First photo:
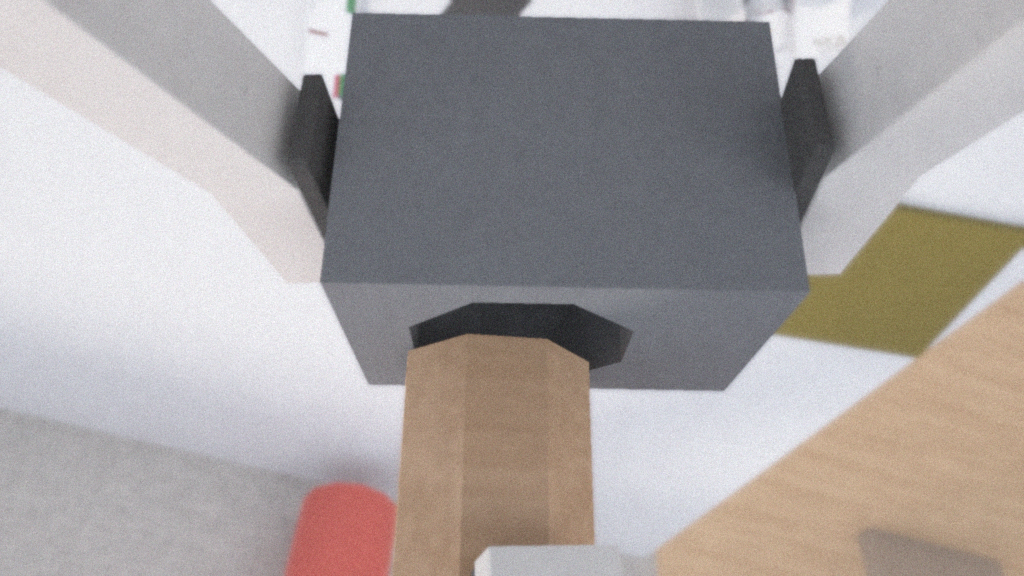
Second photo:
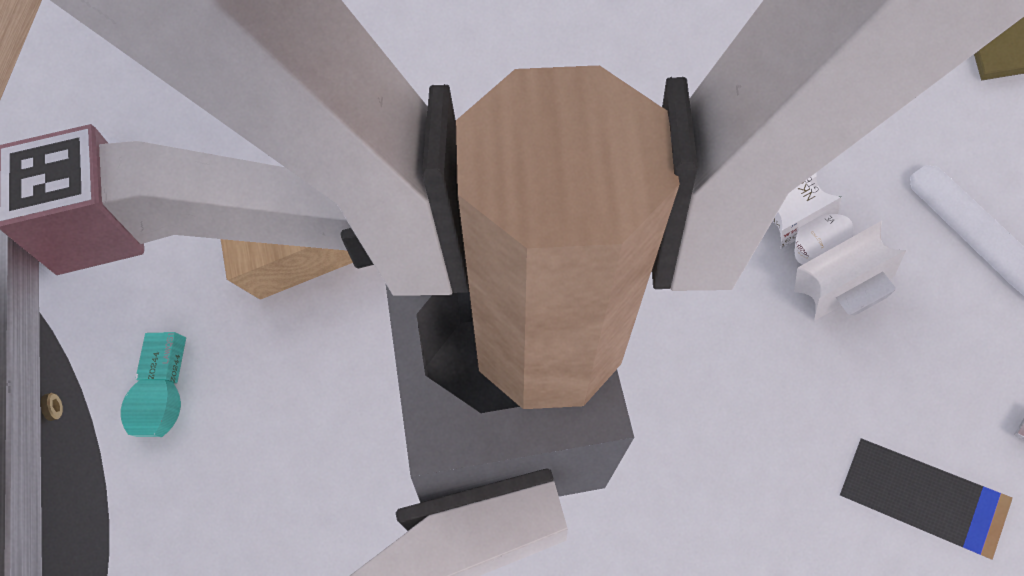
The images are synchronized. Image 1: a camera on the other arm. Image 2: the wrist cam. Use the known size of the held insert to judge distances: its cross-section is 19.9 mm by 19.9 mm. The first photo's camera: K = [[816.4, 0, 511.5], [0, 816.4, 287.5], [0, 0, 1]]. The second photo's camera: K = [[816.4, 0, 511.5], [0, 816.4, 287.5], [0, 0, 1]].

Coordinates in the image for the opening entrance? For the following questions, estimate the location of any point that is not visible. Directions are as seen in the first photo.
(520, 345)
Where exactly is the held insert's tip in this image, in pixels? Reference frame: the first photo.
(494, 369)
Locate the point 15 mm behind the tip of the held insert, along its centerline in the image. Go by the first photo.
(492, 503)
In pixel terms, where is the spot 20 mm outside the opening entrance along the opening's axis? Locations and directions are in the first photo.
(518, 539)
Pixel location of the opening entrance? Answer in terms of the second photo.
(500, 331)
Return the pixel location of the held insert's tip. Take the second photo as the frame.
(548, 340)
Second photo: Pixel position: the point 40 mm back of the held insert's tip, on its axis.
(562, 184)
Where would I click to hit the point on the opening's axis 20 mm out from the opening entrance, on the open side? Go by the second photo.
(502, 267)
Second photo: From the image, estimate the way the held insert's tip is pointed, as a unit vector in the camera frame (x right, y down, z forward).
[0.01, 0.44, 0.90]
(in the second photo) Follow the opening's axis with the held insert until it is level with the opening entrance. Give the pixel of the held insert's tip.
(548, 341)
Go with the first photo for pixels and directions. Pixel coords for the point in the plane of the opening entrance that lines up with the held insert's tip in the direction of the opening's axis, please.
(495, 364)
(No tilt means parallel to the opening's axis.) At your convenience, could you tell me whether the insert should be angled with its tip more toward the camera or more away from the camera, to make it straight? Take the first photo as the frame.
Toward
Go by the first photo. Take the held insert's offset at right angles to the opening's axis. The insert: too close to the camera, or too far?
Too far
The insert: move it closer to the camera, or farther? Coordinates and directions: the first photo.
Closer
